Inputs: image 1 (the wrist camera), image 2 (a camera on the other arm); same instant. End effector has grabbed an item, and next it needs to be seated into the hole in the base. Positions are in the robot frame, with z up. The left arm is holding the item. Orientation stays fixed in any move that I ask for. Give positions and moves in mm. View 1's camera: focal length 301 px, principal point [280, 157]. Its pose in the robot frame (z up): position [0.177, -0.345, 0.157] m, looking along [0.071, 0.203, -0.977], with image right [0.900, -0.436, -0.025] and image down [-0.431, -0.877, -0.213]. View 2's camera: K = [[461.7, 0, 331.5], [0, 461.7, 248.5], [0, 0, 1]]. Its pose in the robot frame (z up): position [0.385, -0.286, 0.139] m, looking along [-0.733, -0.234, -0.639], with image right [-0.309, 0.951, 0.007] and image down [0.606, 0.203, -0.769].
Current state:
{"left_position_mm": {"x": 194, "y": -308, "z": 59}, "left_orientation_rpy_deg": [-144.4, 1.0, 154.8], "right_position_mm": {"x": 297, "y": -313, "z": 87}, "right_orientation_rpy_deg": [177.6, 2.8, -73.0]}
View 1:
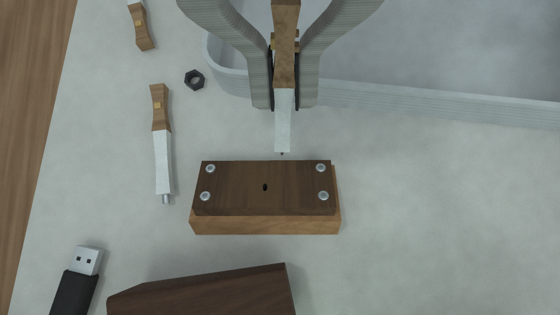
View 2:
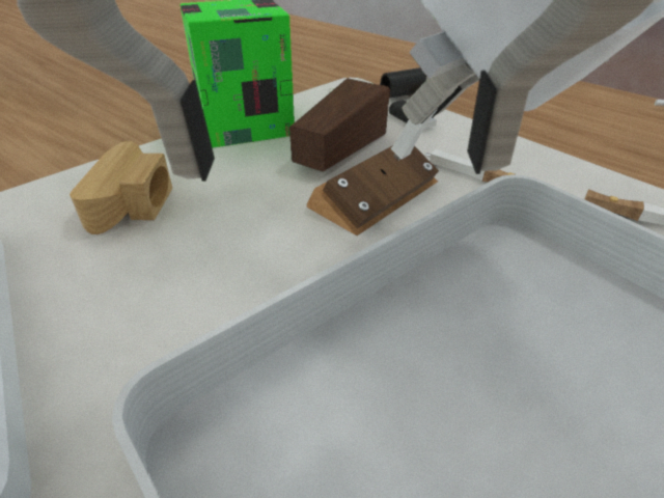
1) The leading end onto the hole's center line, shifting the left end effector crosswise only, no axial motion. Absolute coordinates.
{"x": 185, "y": -308, "z": 61}

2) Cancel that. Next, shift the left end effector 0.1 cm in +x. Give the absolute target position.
{"x": 195, "y": -308, "z": 59}
